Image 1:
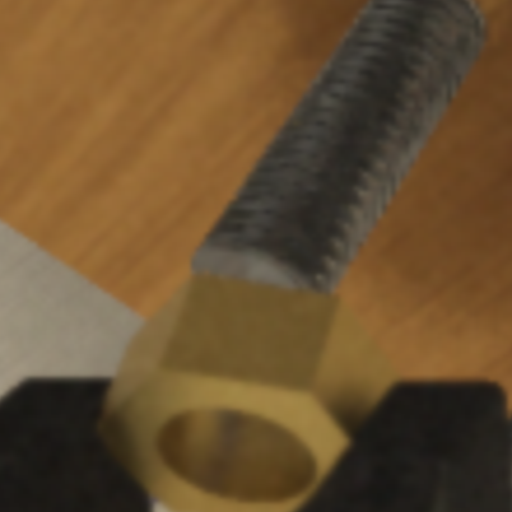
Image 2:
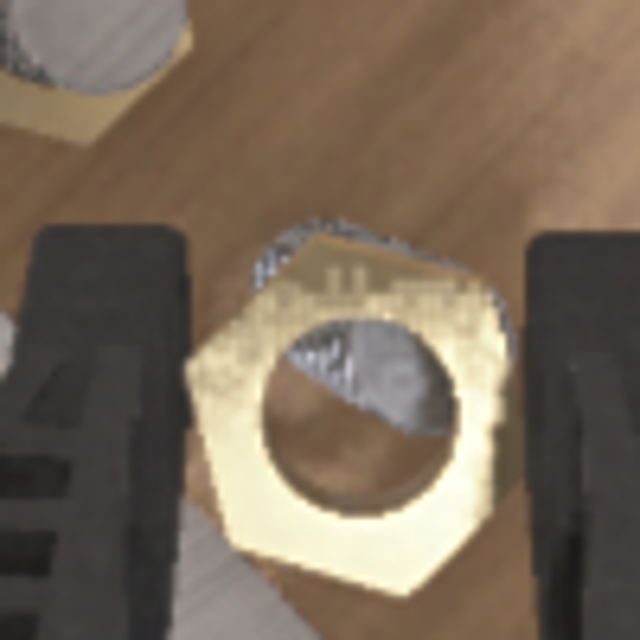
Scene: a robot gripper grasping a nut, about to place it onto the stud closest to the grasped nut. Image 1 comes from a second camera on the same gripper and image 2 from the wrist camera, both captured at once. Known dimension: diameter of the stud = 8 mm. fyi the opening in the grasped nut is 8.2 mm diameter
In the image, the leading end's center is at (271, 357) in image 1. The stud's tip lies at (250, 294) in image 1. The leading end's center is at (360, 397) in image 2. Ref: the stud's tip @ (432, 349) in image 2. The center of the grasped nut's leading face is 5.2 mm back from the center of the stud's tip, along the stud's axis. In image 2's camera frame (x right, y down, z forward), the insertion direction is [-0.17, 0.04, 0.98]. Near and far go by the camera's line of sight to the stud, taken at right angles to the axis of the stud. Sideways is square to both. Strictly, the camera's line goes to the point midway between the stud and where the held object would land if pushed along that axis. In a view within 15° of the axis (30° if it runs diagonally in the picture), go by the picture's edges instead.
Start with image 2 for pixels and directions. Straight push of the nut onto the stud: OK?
No. Tilt the nut's rear end 12 degrees right, pivoting on its leading end. Move the nut 4 mm right and 1 mm up in the image. Then slide it straight on.
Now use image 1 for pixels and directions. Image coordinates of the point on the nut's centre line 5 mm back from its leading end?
(246, 429)
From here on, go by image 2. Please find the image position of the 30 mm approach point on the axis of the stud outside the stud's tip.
(625, 445)
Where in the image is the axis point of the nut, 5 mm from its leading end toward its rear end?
(360, 411)
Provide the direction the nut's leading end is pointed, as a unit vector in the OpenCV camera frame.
[0.03, 0.05, 1.00]
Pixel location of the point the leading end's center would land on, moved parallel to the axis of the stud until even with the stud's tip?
(336, 382)
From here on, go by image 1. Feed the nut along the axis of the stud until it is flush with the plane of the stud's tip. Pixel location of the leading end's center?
(314, 288)
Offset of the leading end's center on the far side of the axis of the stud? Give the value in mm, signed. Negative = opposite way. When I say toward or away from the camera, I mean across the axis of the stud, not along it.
-4
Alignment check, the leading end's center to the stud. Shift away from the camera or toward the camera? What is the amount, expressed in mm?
Away, 4 mm
